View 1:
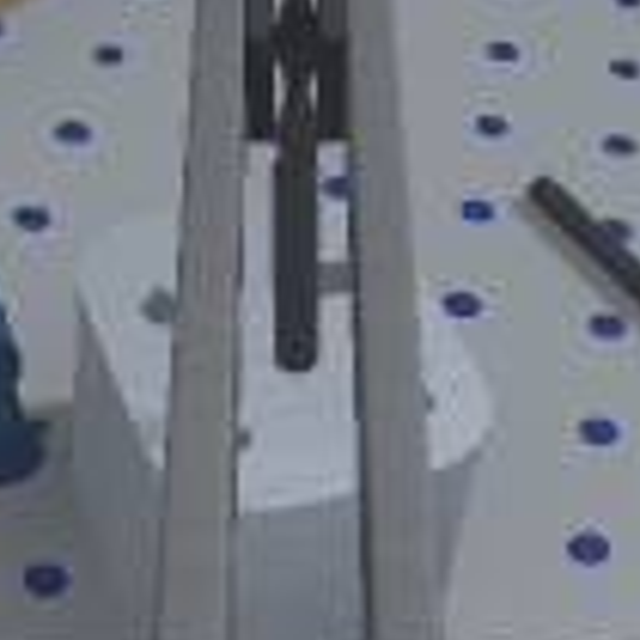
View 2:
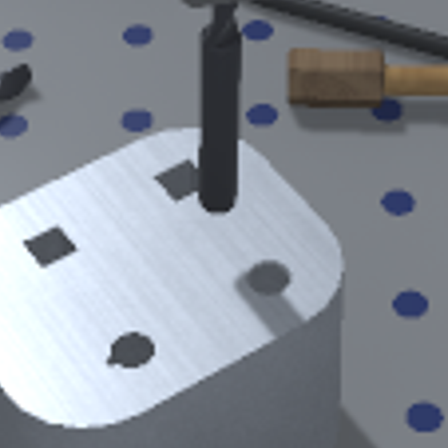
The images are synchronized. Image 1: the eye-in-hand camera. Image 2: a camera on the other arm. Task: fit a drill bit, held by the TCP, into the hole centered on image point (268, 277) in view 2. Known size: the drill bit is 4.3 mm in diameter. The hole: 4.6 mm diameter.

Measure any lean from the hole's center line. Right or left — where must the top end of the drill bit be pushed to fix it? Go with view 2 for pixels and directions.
It must be pushed to the left.

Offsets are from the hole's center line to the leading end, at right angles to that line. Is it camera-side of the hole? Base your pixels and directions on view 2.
No.

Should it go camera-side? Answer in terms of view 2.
Yes.

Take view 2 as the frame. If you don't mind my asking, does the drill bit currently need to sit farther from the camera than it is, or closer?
closer

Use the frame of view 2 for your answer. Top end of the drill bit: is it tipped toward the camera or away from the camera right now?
toward

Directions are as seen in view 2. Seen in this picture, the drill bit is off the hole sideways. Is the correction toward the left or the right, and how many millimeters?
Toward the right, 5.4 mm
